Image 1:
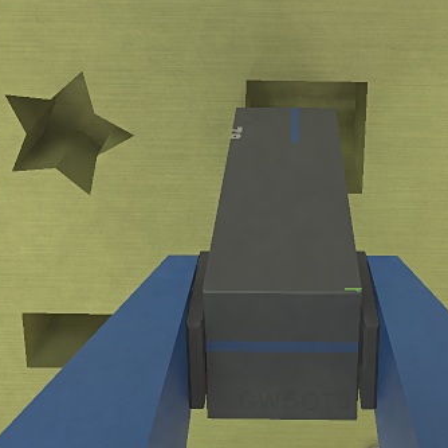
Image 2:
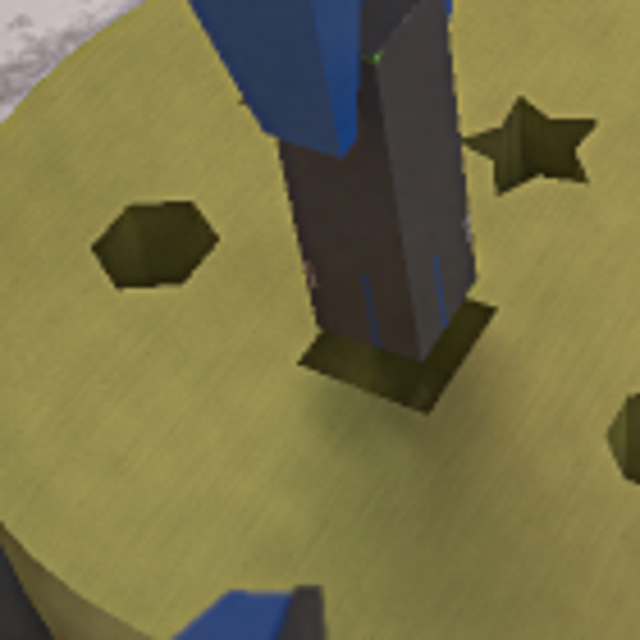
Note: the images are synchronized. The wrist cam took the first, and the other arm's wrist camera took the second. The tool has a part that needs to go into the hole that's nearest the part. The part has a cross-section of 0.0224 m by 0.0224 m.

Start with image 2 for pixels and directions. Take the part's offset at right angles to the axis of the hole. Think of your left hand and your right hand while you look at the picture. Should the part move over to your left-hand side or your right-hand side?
It should move over to the left-hand side.
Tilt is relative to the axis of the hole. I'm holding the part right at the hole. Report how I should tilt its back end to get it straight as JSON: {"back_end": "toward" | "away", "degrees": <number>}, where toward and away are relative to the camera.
{"back_end": "toward", "degrees": 2}
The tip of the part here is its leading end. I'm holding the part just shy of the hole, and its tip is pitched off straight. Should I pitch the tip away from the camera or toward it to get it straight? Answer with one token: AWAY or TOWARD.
AWAY
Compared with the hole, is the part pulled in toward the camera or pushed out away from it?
Pushed out
